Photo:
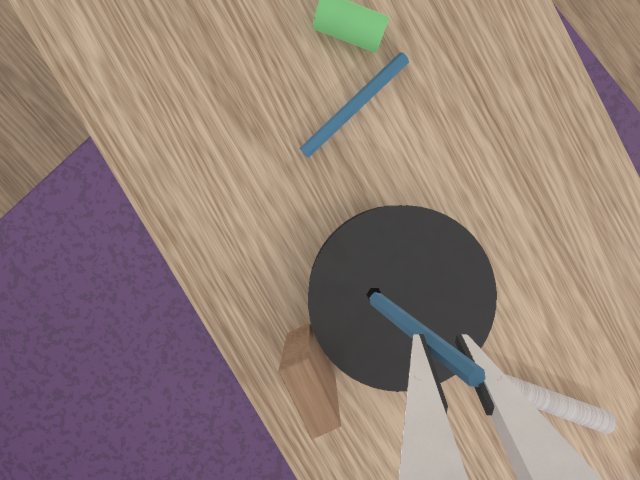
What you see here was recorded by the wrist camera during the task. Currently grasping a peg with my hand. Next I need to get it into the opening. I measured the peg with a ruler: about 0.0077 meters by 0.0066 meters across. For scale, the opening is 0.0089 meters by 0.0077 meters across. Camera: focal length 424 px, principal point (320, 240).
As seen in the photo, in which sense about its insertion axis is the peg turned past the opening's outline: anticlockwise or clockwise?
clockwise

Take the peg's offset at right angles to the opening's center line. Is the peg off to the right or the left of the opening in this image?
The left

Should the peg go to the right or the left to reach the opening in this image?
The right

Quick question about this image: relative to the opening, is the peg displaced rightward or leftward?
It's displaced leftward.

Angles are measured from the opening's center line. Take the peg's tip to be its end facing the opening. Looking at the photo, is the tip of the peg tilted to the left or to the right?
To the left.

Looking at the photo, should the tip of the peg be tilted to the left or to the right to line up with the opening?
To the right.

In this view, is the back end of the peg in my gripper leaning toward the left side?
No

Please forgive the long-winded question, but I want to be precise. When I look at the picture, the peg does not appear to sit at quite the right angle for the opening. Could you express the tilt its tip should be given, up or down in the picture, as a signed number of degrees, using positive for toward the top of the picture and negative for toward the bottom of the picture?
-8.2°
